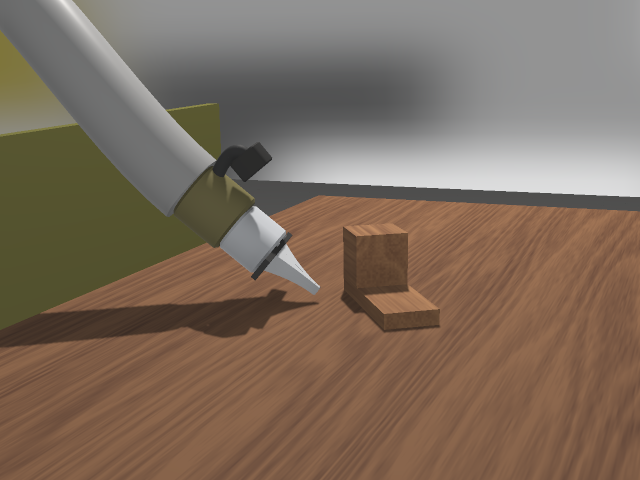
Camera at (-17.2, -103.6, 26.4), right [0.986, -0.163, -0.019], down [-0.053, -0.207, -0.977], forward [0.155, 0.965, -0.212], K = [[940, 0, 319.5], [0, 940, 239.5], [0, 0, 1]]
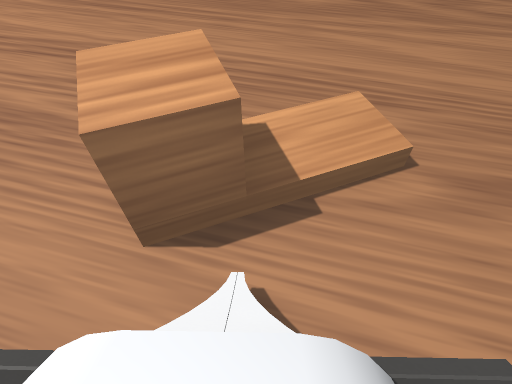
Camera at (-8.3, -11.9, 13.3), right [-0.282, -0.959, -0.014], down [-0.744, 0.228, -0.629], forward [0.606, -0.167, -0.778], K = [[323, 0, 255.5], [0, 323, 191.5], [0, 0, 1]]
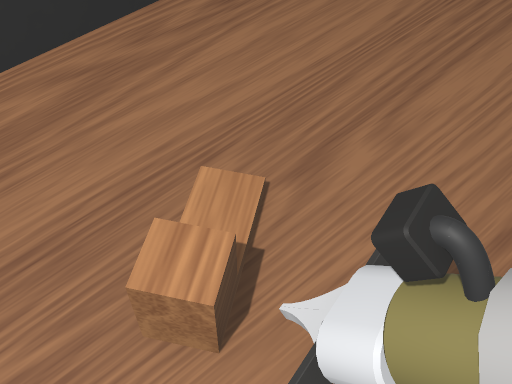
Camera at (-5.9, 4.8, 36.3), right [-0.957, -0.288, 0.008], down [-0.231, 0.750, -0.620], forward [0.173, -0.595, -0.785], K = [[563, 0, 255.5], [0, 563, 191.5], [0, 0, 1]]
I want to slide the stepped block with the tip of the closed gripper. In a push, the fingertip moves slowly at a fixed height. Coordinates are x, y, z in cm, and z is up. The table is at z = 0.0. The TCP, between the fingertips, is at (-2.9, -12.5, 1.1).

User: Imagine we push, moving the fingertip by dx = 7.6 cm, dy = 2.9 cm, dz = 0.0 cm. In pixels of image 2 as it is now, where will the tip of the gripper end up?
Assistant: (148, 165)

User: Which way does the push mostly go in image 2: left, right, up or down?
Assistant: up

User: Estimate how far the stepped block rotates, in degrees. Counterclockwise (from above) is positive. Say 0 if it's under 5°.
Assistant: -31
